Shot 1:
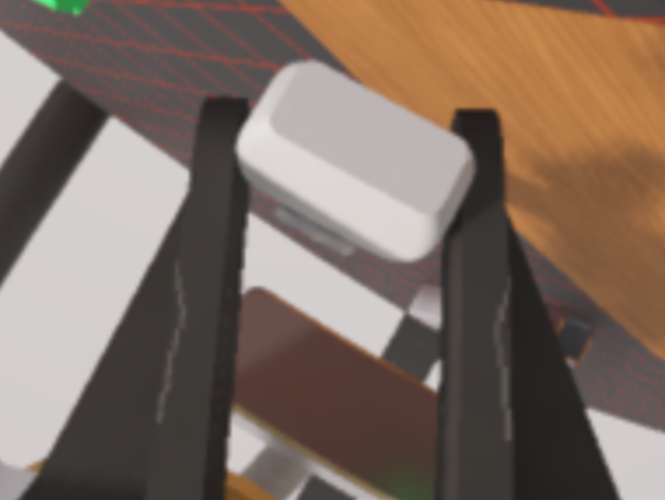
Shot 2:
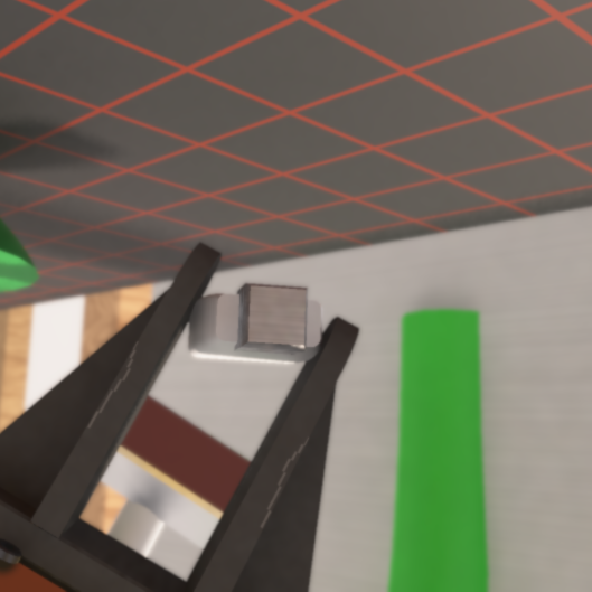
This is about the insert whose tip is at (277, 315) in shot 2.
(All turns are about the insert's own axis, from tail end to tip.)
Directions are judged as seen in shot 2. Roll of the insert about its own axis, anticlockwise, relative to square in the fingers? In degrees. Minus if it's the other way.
26.0

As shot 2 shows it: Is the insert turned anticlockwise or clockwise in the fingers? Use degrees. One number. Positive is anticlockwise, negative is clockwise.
26.0

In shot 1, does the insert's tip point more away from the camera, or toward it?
Away
